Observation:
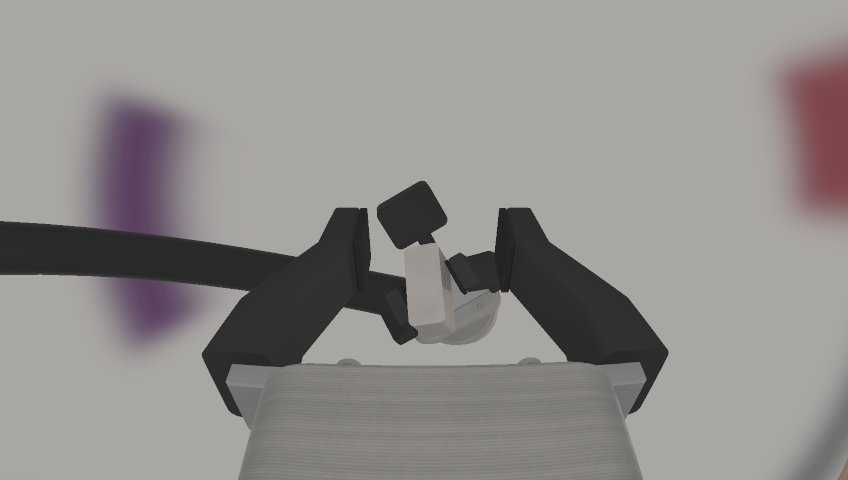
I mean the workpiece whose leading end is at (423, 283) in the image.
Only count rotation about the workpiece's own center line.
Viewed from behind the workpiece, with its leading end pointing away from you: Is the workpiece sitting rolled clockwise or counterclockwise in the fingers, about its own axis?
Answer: counterclockwise

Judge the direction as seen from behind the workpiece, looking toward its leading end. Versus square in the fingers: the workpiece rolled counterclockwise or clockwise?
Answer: counterclockwise

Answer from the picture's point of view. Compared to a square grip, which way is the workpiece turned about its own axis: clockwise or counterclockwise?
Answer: clockwise

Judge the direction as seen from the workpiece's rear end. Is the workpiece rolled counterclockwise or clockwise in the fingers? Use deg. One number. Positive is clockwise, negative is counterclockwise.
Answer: -21
